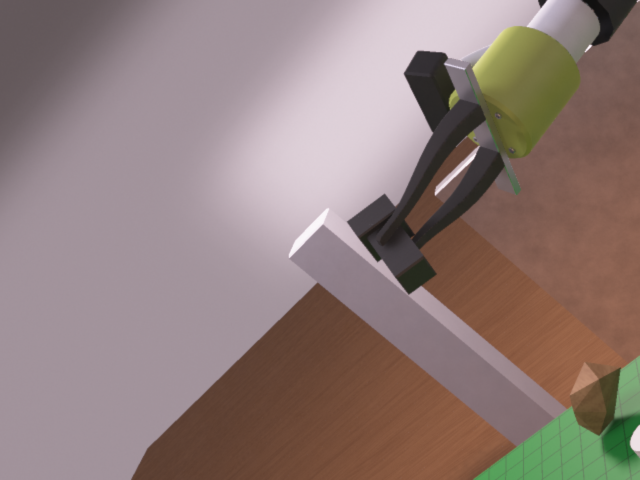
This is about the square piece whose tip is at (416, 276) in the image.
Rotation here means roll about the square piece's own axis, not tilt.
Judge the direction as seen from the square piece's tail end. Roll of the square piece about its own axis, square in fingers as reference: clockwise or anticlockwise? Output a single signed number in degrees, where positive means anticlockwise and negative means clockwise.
-4.2
